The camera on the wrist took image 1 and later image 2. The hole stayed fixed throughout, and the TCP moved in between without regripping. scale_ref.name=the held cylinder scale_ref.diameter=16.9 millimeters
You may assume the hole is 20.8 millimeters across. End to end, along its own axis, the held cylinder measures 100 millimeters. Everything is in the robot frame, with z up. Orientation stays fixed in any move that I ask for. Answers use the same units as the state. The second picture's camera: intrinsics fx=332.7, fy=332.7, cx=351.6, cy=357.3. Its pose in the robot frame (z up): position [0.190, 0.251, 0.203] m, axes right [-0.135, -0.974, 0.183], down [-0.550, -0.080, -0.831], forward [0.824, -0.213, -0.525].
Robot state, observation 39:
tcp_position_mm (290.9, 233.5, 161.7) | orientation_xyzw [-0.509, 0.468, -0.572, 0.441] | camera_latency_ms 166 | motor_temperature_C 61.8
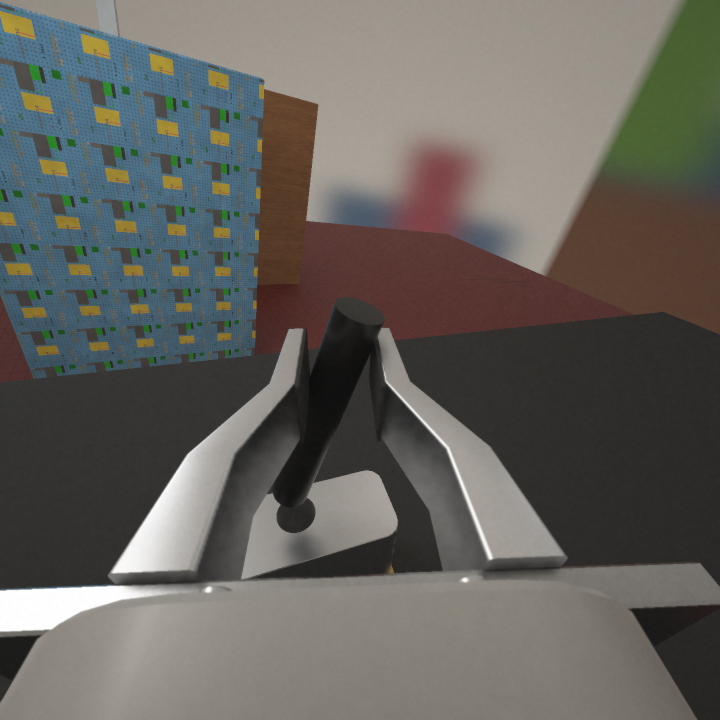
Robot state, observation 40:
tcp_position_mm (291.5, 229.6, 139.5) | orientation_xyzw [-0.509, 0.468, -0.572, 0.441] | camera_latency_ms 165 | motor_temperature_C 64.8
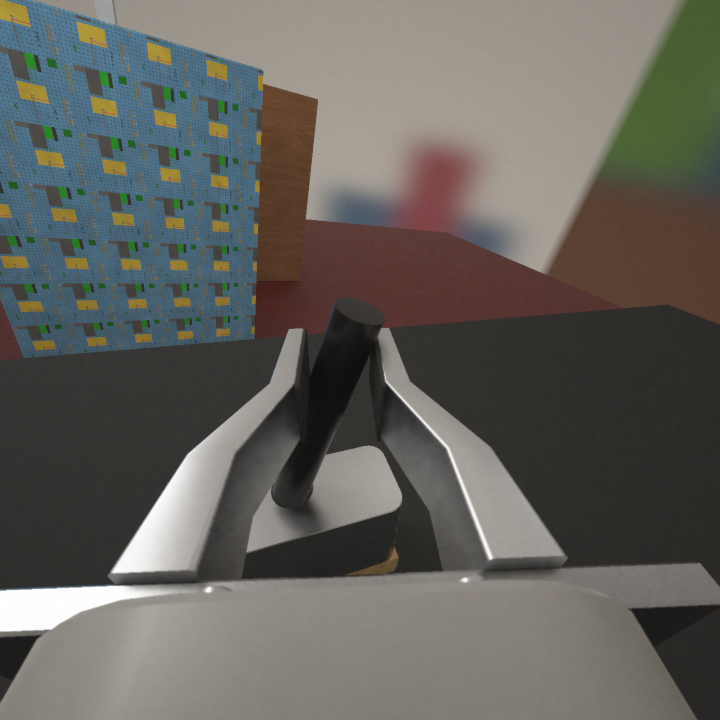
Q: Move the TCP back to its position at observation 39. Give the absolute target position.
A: (290.9, 233.5, 161.7)
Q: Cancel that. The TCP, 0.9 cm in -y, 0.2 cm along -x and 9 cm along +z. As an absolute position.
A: (289.5, 220.6, 229.5)
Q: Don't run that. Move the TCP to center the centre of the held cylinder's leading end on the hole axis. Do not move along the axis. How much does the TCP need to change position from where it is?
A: (4.3, -0.4, 0.2)
